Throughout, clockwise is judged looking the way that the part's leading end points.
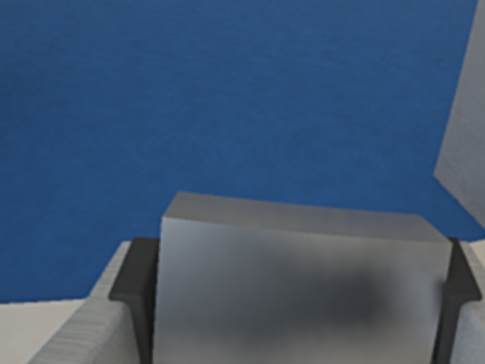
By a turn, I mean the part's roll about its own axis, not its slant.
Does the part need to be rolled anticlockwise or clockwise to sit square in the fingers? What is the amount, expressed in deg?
Anticlockwise, 7°
